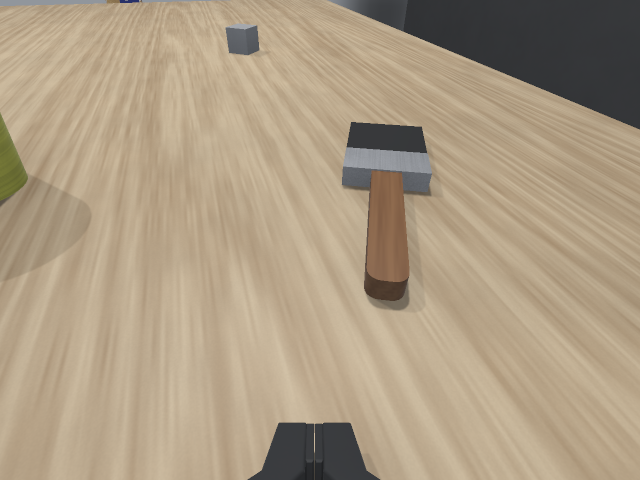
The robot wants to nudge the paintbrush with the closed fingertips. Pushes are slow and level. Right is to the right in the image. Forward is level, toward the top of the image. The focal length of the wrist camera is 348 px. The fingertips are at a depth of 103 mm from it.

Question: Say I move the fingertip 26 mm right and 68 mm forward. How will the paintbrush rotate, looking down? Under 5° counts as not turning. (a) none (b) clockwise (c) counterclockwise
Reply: a

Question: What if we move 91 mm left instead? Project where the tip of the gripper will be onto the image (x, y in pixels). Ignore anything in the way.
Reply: (2, 437)

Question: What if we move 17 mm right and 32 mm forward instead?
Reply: (362, 345)
